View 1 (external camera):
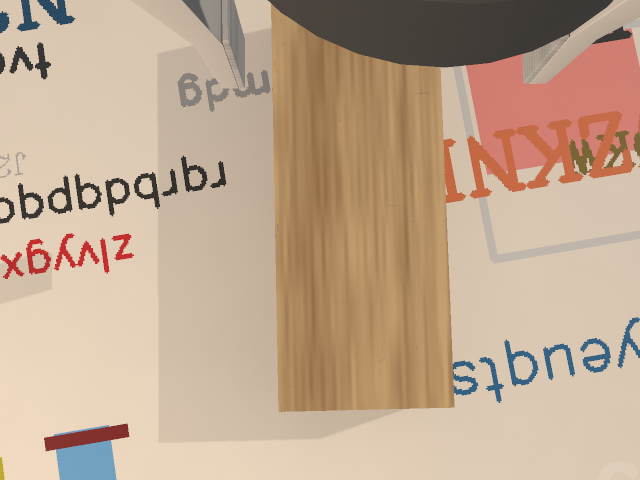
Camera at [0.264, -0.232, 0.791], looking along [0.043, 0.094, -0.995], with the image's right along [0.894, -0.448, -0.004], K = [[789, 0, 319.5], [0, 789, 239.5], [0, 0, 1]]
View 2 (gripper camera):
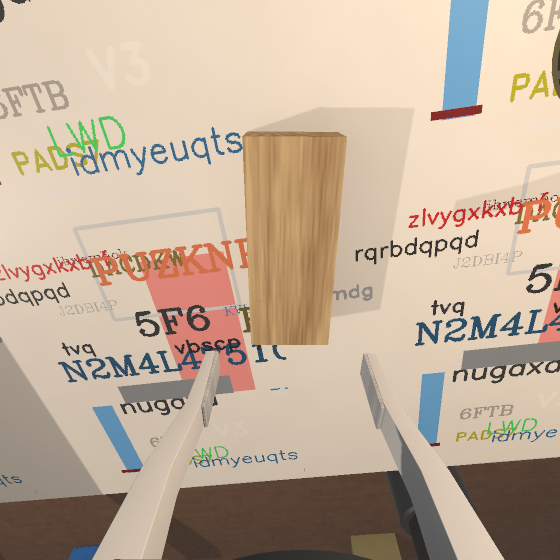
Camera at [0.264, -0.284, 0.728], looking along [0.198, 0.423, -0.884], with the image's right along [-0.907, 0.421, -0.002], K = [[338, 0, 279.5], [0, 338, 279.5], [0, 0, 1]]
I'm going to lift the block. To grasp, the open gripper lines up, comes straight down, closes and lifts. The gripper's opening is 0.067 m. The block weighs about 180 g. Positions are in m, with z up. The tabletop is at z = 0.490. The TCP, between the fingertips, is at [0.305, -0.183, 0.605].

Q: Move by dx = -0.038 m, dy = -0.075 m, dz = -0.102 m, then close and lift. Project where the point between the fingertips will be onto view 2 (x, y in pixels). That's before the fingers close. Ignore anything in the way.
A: [293, 147]

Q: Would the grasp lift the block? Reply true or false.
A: true
